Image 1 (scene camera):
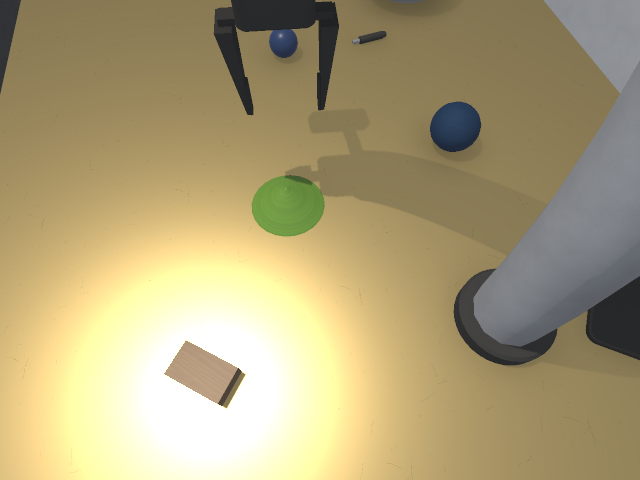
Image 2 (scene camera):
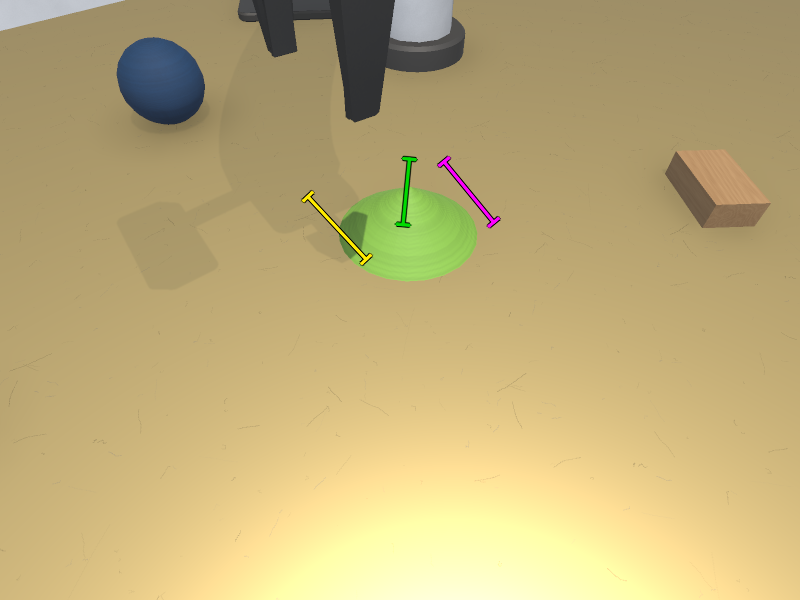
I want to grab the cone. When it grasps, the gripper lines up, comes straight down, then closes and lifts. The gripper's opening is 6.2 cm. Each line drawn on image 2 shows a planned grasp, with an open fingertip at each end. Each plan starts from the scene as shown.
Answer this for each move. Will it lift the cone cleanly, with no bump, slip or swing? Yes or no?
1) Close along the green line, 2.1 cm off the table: No
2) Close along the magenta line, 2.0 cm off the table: No
